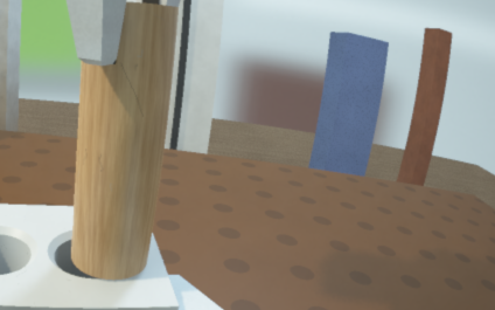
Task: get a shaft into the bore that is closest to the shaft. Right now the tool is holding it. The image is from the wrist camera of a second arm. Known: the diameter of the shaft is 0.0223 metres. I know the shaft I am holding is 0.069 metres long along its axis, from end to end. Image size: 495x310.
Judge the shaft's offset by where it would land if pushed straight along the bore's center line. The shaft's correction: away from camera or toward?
Away from the camera.

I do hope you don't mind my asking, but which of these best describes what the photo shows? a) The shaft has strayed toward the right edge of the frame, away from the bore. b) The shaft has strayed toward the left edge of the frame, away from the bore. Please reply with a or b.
a

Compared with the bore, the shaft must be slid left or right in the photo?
Left
